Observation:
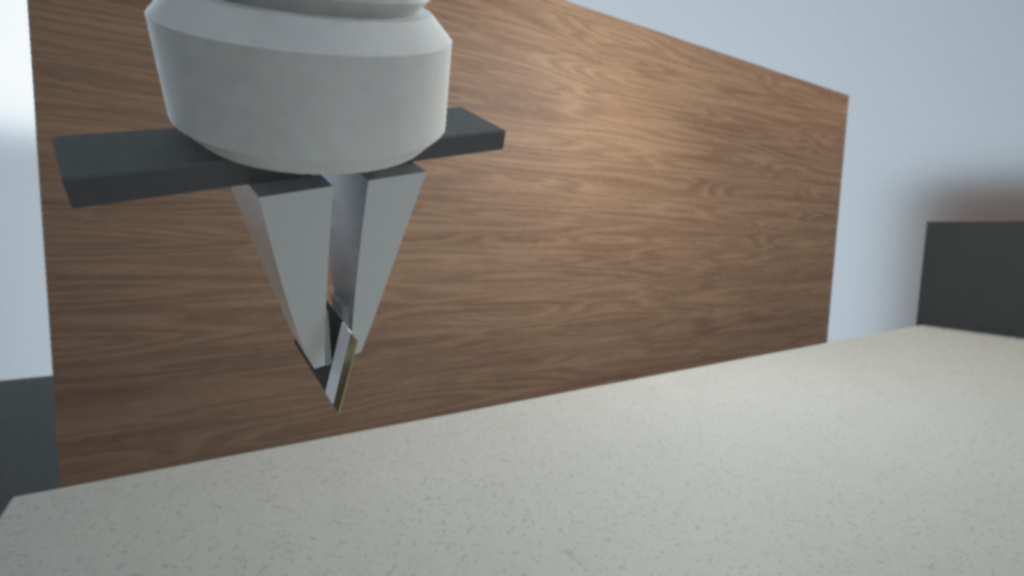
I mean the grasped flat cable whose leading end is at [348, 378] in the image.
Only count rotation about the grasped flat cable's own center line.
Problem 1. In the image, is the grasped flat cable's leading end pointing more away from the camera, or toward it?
Toward
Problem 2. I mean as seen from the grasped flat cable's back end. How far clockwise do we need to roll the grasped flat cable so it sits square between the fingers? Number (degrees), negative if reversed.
+14
